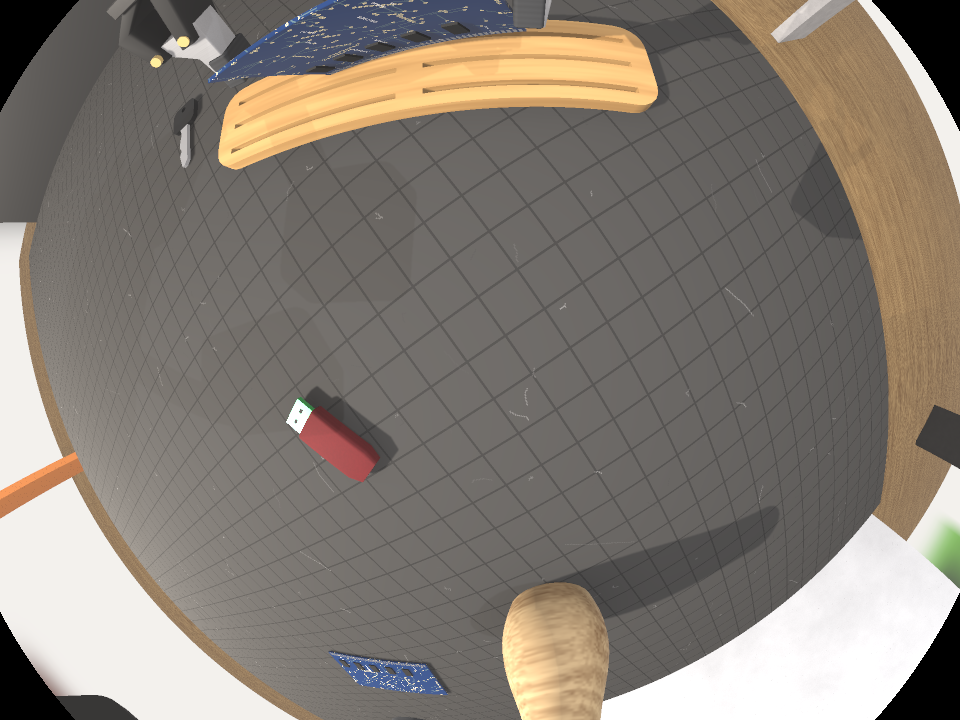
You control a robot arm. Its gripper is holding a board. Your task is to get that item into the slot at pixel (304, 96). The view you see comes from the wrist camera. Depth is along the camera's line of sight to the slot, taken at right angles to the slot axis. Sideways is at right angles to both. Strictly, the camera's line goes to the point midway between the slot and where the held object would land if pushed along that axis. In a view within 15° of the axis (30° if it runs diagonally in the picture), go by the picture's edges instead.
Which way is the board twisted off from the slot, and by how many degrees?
Clockwise, 5°
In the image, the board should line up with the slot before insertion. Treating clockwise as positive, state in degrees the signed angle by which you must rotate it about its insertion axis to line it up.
-5°
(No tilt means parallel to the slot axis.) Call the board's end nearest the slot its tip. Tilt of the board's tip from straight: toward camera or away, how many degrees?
Away, 19°
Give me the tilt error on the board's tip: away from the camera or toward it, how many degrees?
Away from the camera, 19°
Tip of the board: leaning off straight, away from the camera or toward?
Away
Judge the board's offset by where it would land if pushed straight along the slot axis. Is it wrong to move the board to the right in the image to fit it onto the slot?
Yes
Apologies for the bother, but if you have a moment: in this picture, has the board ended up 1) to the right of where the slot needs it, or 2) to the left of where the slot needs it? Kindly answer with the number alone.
1
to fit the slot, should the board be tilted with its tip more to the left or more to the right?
left
